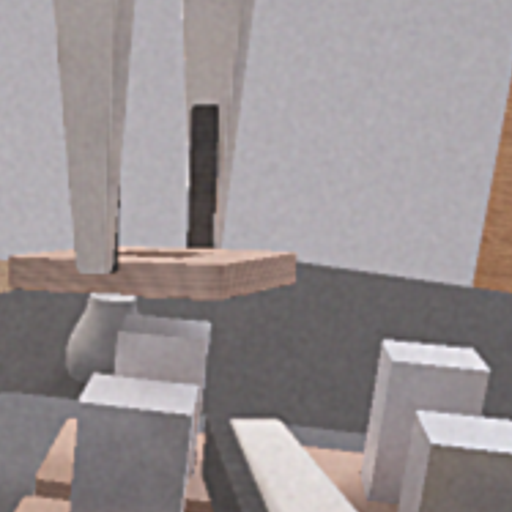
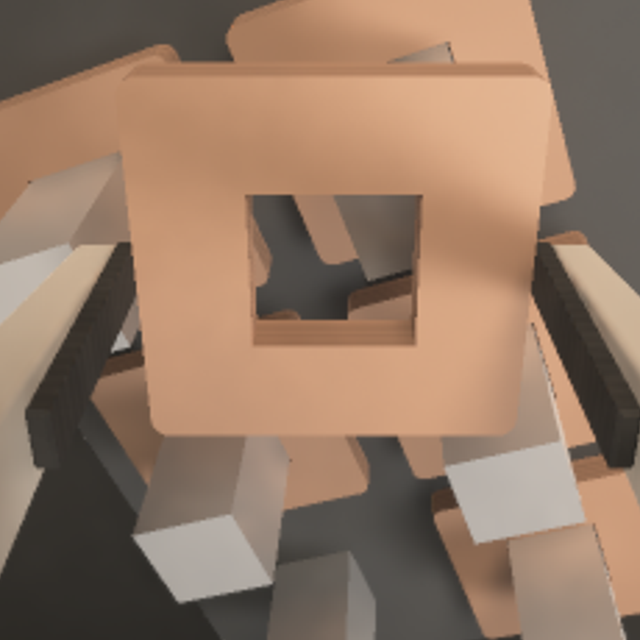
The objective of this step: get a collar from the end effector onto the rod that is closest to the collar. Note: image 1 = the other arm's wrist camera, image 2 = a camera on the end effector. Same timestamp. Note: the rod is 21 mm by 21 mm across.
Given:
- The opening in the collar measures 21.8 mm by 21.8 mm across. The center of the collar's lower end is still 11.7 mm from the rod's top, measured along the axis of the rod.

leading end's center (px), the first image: (155,285)
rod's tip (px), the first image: (166,326)
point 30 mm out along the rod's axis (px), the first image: (179,202)
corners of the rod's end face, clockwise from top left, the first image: (127,314), (211,322), (207,340), (118,331)
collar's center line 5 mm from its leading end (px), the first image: (156,263)
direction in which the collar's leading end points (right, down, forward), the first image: [0.00, 0.98, 0.21]
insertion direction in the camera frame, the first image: [-0.06, 0.95, 0.31]
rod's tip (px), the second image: (412,205)
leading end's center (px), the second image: (333,250)
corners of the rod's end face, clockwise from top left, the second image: (320,164), (462,119), (500,244), (367,280)
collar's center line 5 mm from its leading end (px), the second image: (333,266)
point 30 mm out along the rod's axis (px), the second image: (419,326)
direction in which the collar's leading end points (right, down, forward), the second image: [0.00, -0.42, 0.91]
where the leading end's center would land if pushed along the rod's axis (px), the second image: (338,209)
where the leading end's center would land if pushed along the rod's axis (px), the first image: (150,334)
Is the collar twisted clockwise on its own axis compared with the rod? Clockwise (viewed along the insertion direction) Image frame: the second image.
yes
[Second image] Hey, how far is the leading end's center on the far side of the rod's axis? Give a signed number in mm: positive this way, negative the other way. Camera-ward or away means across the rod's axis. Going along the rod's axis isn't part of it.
1
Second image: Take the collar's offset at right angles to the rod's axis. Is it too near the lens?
No
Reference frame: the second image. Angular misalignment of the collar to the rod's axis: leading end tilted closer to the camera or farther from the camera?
farther
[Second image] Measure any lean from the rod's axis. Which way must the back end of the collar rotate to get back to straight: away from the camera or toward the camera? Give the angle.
Away from the camera, 6°
